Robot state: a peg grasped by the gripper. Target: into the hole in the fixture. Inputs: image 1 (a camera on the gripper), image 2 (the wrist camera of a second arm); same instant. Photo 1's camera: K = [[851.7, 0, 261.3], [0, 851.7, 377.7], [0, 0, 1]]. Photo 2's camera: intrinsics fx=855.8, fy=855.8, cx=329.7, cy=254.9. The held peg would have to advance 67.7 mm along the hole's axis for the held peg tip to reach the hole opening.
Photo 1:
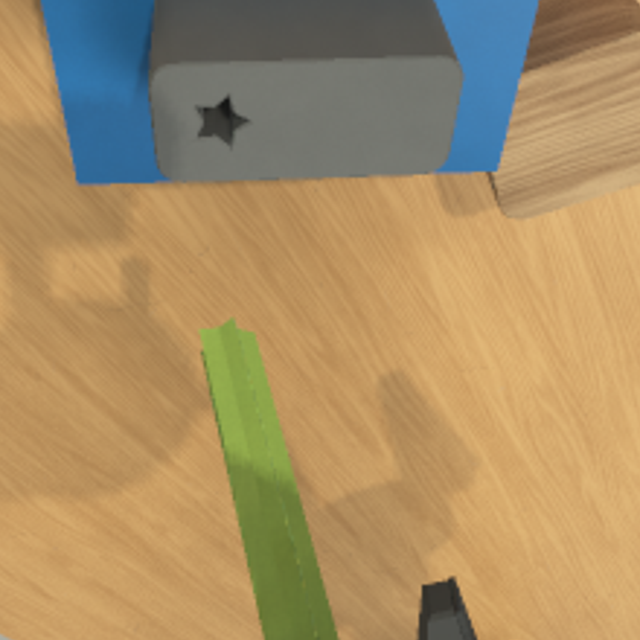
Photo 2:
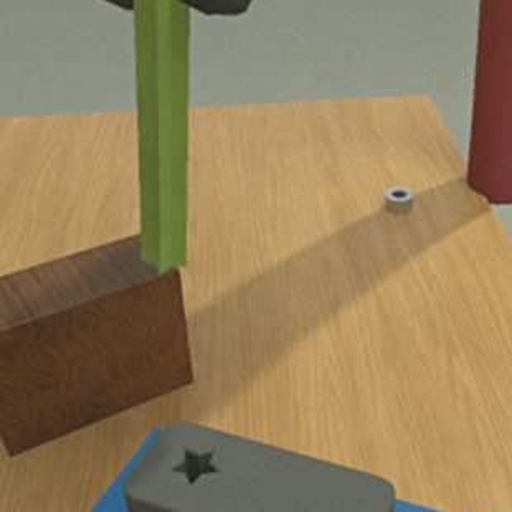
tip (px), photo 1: (224, 337)
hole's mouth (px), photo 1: (220, 123)
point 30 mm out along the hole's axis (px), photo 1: (222, 203)
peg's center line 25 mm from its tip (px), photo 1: (253, 454)
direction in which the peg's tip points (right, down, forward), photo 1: [-0.21, -0.78, 0.59]
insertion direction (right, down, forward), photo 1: [-0.05, -0.75, 0.66]
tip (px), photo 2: (165, 259)
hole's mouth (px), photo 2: (195, 464)
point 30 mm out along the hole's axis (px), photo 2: (184, 381)
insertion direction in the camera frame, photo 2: [0.01, 0.84, 0.54]
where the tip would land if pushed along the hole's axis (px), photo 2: (192, 465)
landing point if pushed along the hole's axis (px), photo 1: (218, 125)
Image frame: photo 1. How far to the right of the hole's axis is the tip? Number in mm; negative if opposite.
-0.4
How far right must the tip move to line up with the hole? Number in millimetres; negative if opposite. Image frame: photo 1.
0.4
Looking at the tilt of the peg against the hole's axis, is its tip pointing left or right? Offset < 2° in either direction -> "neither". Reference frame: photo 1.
left
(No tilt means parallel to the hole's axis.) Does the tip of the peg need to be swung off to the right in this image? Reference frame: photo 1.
Yes.
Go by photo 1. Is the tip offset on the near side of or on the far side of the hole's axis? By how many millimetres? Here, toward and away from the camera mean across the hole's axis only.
far side, 0.7 mm
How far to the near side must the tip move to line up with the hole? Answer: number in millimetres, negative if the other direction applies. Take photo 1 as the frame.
0.7
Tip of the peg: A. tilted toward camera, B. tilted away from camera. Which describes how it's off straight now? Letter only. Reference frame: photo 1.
A
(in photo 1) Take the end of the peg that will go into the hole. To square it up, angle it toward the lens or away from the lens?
Away from the lens
